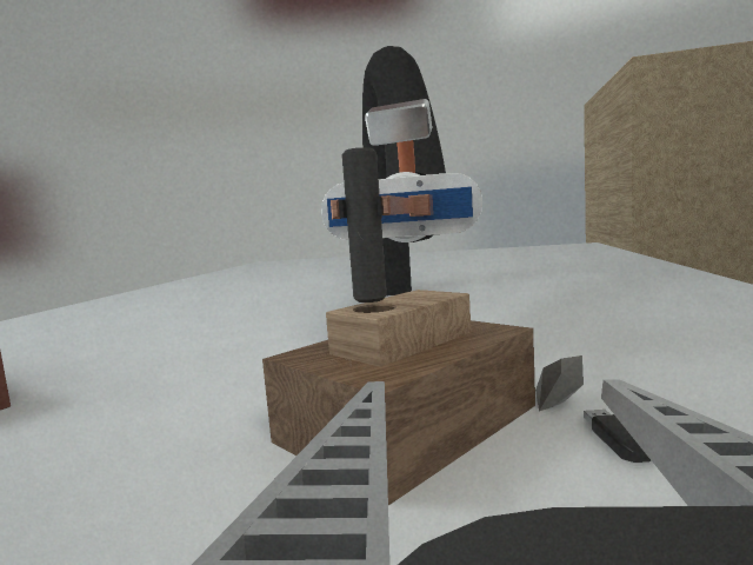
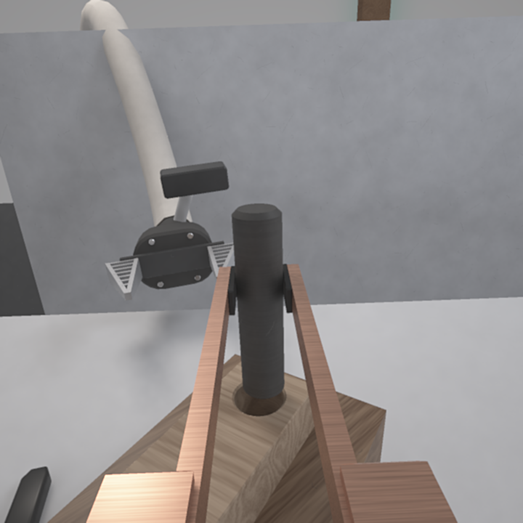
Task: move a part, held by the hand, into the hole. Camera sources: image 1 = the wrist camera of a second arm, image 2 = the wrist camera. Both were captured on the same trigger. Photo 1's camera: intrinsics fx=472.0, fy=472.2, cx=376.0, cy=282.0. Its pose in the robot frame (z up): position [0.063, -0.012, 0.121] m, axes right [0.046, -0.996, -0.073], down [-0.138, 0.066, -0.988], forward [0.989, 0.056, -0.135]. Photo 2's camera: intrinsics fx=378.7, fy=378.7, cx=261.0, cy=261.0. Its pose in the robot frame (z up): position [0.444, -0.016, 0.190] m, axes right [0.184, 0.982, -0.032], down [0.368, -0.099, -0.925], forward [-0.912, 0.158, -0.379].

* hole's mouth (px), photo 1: (374, 308)
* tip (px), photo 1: (370, 300)
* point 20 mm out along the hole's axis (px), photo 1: (371, 271)
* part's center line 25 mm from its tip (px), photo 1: (366, 254)
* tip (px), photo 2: (263, 387)
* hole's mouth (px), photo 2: (259, 395)
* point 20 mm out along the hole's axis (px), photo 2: (257, 358)
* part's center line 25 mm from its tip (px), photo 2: (261, 338)
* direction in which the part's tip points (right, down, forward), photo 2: [0.03, 0.93, 0.37]
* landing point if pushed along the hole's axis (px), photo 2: (264, 395)
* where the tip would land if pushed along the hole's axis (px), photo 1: (370, 308)
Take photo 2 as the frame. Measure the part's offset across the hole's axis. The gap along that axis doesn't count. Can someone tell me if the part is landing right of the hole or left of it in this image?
It's landing right of it.
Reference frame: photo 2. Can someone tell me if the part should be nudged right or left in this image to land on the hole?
It should be nudged left.
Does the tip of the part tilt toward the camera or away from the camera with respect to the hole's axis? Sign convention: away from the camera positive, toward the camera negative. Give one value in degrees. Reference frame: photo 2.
0
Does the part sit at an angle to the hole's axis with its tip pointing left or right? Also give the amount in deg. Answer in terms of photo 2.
0 deg
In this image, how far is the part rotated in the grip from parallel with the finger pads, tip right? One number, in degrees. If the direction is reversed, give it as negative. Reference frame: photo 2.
0
